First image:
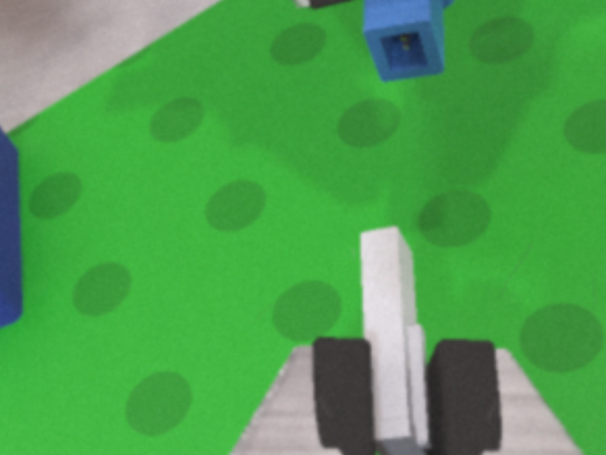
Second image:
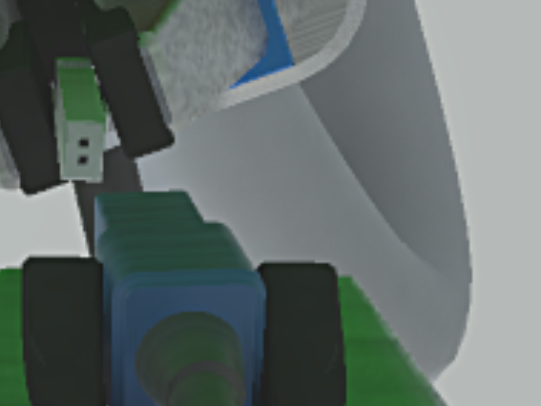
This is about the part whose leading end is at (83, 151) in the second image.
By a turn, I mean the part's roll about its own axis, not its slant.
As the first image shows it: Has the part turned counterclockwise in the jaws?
Yes

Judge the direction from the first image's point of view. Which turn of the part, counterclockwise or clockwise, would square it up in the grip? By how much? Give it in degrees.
23.2° clockwise

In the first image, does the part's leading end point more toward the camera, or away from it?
Away

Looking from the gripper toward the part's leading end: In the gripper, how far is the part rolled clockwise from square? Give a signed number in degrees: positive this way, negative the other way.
-23.2
